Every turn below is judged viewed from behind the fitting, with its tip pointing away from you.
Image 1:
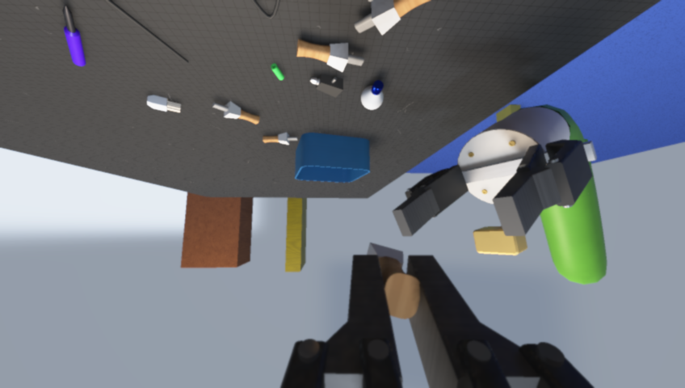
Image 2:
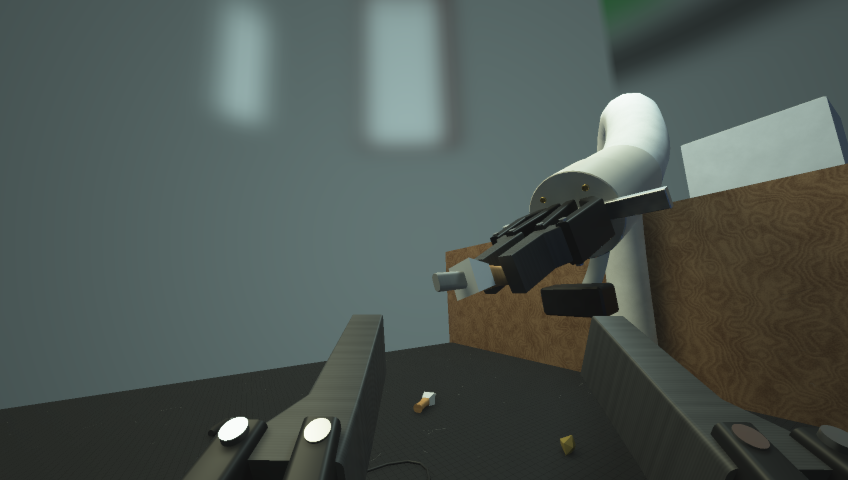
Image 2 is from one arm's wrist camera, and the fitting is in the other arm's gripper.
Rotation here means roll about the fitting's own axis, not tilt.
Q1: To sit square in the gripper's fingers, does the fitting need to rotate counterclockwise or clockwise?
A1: counterclockwise
